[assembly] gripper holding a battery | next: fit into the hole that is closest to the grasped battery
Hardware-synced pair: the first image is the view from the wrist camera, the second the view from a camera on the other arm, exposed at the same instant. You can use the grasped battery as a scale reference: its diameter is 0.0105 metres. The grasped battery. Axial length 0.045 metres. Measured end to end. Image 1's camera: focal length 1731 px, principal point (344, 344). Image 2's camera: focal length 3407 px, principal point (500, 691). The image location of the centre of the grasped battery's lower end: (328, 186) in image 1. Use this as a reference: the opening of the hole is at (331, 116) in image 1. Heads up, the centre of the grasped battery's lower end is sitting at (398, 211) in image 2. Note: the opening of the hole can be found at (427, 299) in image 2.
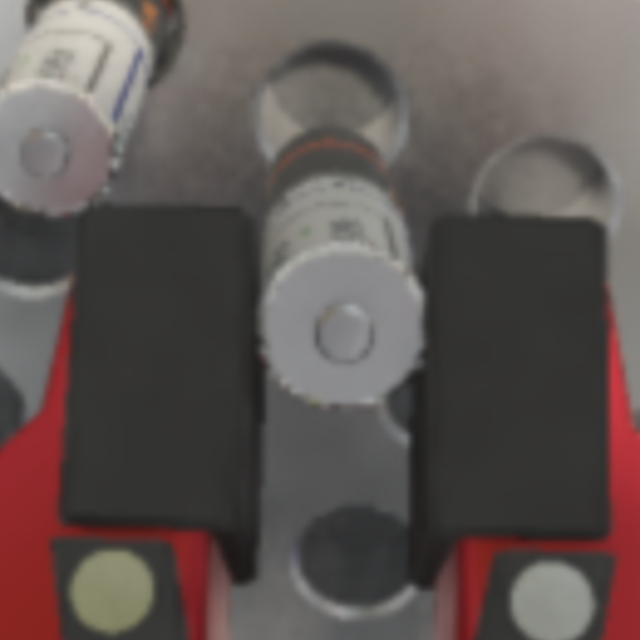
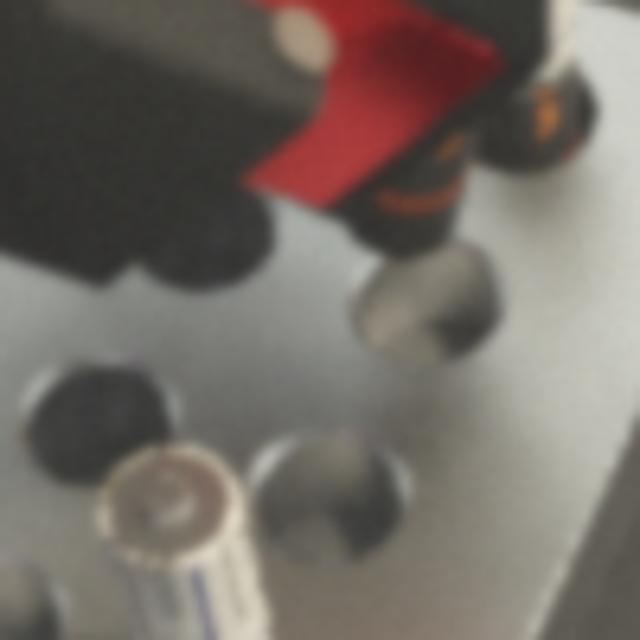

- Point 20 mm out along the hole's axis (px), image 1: (326, 199)
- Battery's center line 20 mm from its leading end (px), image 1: (334, 239)
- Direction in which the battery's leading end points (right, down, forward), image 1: [-0.03, -0.28, 0.96]
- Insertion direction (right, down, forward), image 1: [0.01, -0.46, 0.89]
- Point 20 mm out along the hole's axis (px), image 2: (411, 159)
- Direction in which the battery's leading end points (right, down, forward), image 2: [-0.14, 0.44, 0.89]
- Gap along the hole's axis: 12.9 mm
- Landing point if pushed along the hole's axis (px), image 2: (409, 300)
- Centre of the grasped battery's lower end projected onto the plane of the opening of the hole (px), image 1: (331, 133)

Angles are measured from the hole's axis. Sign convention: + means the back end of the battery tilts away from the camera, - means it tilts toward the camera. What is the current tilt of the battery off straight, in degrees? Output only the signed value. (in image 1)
-11

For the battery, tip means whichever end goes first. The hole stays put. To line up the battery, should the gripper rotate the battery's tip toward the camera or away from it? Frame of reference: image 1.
Rotate the tip 11° toward the camera.

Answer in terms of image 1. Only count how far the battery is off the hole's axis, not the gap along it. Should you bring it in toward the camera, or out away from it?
In toward the camera

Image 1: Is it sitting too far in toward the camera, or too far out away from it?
Too far out away from it

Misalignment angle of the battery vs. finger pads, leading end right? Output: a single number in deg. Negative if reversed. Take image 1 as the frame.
-2

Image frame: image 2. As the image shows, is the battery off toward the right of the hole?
No

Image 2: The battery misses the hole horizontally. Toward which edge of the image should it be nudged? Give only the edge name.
right
